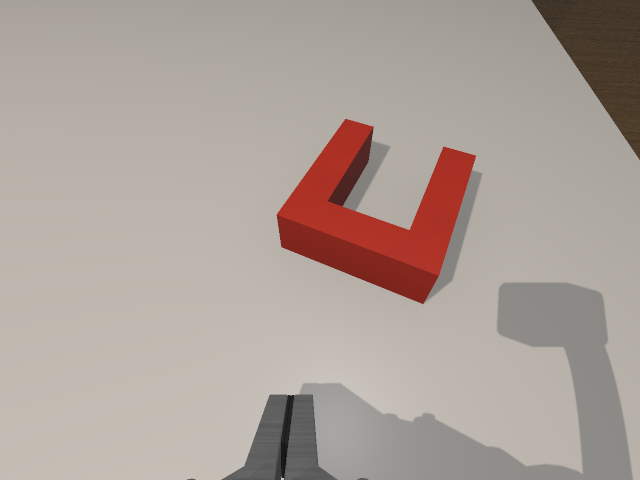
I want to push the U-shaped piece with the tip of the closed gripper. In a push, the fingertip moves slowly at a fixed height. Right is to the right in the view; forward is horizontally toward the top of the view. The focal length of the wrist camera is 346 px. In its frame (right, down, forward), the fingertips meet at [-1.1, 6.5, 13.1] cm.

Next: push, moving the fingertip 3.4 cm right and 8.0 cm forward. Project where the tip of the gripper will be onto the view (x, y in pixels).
[363, 239]

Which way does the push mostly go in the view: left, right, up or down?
up

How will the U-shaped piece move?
It slides along with almost no turn.

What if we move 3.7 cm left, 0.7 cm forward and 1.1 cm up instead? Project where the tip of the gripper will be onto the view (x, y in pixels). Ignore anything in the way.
[187, 383]

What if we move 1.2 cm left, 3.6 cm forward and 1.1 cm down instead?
[271, 330]

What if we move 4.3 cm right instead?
[405, 410]

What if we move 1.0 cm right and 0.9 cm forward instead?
[318, 385]
